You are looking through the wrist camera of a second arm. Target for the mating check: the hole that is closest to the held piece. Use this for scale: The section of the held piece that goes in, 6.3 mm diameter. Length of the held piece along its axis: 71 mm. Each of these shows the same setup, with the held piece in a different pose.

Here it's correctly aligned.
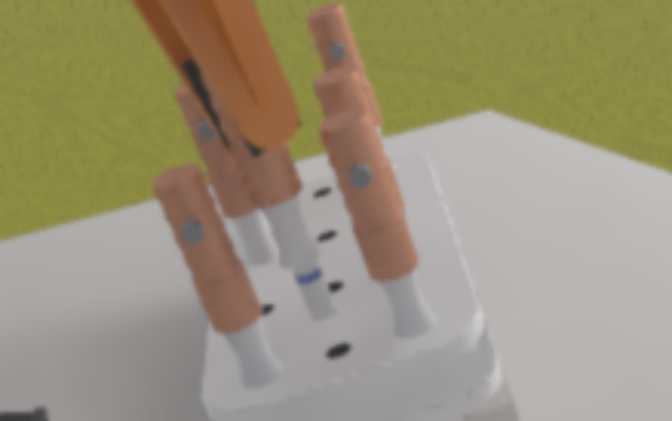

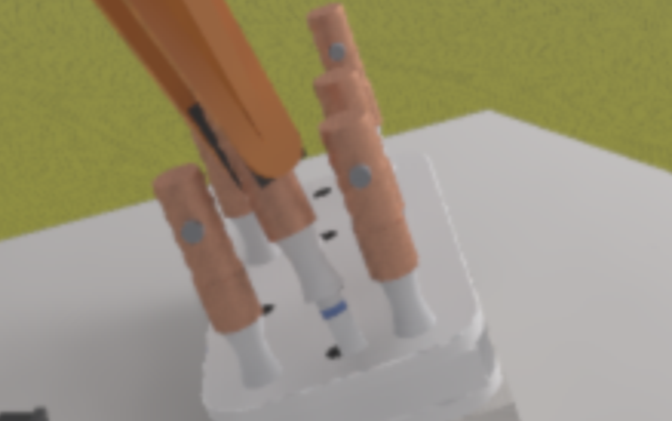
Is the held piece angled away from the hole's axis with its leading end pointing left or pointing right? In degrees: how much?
5.8° right
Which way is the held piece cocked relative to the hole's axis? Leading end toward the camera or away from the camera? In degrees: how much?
11.7° toward
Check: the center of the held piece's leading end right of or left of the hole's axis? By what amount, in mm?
3.7 mm right
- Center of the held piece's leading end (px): [355, 350]
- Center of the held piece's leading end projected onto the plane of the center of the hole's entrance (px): [358, 359]

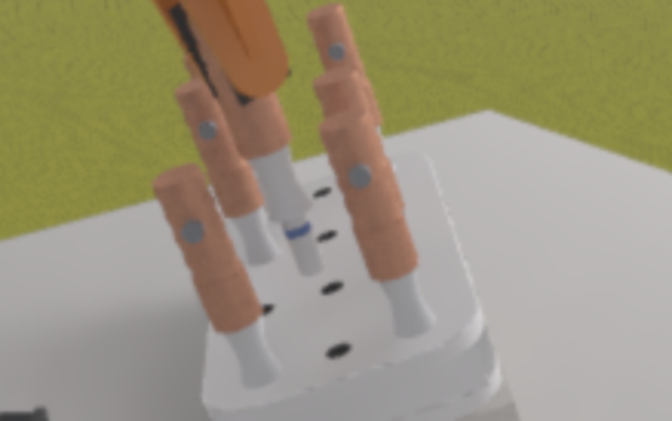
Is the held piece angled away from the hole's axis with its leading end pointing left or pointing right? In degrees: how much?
0.4° left
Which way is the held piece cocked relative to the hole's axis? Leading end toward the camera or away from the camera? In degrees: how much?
0.8° away
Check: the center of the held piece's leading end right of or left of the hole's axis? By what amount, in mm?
1.3 mm right
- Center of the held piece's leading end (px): [312, 270]
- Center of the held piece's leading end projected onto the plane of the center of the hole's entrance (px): [344, 349]

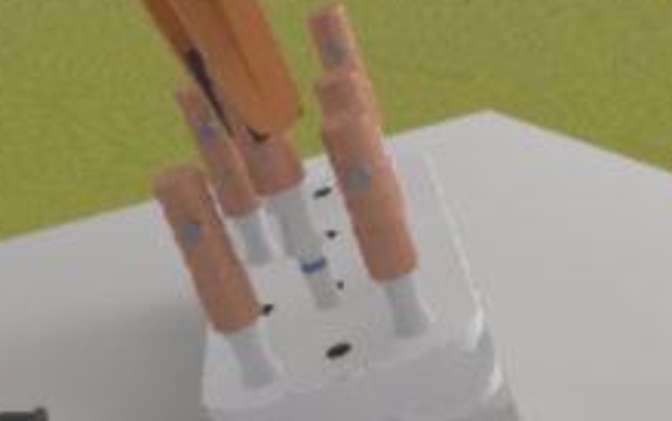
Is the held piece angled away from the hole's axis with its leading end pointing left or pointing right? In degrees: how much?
0.8° right
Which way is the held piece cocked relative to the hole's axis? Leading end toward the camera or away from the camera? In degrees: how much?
2.0° toward
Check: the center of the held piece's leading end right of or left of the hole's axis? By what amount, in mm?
2.2 mm right
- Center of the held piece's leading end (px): [329, 303]
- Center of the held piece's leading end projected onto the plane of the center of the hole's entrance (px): [346, 345]

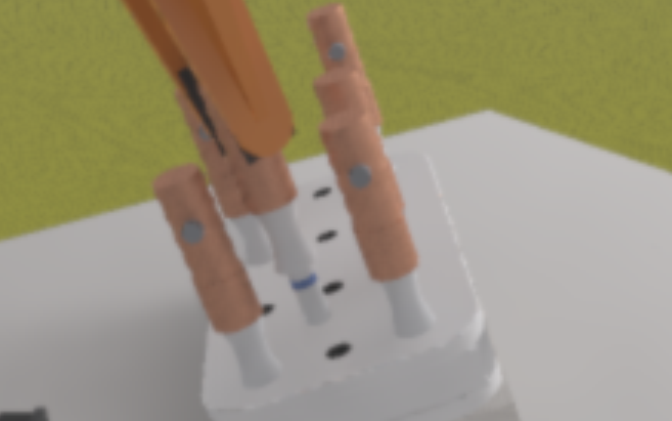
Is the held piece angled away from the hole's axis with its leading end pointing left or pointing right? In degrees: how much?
0.0°
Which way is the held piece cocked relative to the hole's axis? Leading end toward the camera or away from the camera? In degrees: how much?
0.0°
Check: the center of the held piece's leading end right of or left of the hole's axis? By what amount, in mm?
1.6 mm left
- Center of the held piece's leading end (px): [319, 319]
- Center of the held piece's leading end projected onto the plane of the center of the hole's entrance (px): [331, 349]
